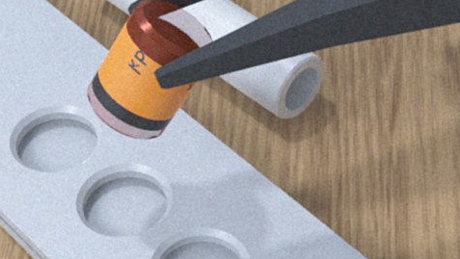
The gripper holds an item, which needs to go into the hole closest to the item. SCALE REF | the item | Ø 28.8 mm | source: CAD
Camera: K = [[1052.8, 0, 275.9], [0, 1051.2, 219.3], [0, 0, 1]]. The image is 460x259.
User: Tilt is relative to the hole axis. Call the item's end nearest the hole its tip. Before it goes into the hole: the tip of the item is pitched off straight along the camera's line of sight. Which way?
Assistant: Toward the lens

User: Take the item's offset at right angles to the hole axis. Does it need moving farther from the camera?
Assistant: No.

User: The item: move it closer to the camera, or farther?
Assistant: Closer

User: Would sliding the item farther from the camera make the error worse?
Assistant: Yes

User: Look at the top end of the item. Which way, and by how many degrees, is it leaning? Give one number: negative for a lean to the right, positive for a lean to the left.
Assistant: -34°

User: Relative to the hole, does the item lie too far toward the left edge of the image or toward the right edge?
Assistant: It lies too far toward the right edge.
